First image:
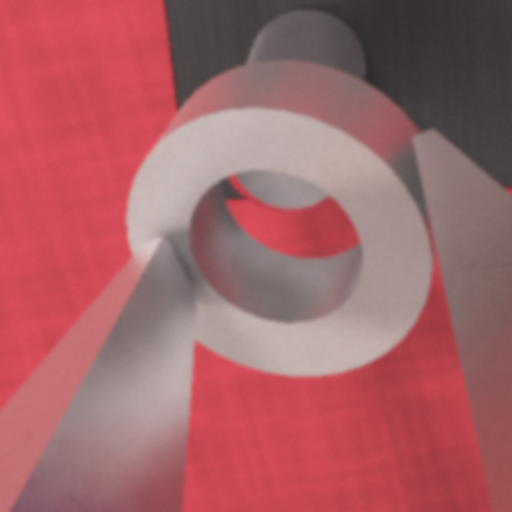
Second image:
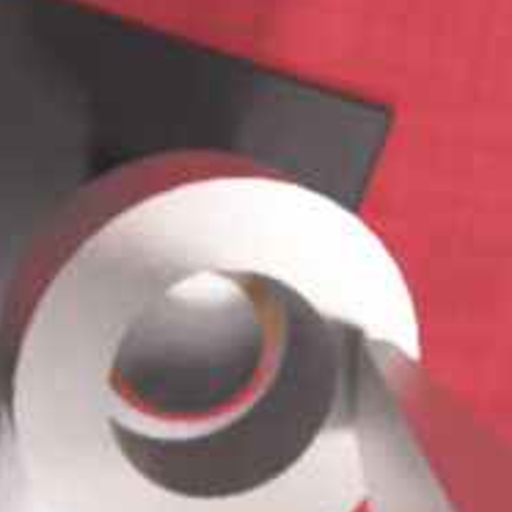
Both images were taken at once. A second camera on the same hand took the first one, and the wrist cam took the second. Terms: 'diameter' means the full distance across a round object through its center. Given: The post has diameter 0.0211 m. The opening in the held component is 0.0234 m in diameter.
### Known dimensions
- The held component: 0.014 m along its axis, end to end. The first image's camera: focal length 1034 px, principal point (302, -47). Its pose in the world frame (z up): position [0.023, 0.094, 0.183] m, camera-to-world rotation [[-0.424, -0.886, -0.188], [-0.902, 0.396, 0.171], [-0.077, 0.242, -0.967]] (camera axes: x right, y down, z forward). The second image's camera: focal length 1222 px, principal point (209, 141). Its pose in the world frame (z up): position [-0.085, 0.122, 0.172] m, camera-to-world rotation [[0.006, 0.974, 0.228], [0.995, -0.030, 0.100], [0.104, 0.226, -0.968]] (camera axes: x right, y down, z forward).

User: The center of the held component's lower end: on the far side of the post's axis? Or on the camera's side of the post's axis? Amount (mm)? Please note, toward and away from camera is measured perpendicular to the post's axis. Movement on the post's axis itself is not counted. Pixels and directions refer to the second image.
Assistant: 3.3 mm to the camera's side
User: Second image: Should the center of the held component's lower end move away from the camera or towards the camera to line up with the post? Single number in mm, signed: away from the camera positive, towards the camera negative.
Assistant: 3.3
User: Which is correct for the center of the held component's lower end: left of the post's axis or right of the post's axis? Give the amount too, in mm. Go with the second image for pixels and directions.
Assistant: 0.1 mm left
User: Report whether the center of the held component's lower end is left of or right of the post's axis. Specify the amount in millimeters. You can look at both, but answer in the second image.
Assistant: 0.1 mm left
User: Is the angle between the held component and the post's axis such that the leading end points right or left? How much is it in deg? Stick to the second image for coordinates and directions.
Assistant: 11° left
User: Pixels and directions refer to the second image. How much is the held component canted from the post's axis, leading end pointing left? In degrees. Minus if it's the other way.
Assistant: 11
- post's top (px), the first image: (288, 155)
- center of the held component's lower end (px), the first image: (299, 189)
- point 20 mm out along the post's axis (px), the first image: (274, 222)
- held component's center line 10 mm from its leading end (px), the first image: (282, 230)
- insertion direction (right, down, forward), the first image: [0.08, -0.24, 0.97]
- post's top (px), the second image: (189, 343)
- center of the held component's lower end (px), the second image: (186, 336)
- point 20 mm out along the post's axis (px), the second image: (207, 423)
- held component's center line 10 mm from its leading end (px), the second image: (212, 370)
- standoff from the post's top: 5.5 mm
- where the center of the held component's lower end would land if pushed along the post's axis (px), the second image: (182, 317)
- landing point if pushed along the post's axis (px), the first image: (302, 171)
